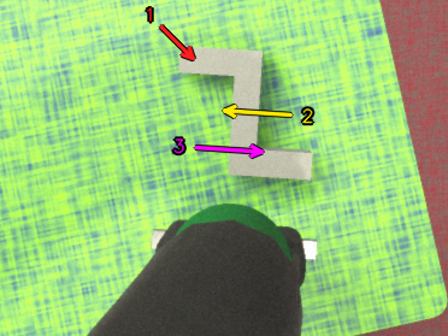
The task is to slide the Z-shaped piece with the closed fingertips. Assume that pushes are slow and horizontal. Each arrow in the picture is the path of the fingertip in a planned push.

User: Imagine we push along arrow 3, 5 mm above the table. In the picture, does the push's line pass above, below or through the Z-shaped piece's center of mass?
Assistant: Below it

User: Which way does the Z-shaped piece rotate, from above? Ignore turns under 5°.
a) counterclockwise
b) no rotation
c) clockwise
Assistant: a
